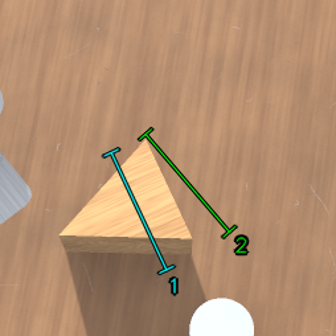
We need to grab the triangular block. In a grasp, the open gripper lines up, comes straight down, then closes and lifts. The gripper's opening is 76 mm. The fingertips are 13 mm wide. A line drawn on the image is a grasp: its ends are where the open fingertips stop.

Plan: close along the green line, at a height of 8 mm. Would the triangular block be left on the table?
Yes
